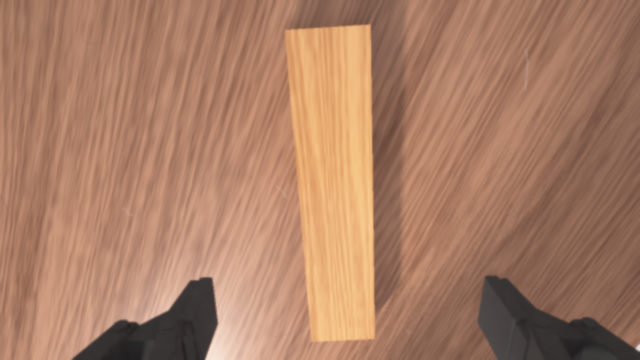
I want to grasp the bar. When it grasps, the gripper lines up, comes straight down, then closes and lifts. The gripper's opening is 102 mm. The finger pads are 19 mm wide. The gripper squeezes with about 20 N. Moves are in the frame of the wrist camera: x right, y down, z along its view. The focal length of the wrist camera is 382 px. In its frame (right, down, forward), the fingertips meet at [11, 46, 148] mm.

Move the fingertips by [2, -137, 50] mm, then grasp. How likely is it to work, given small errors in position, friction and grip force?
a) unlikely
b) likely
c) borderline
c
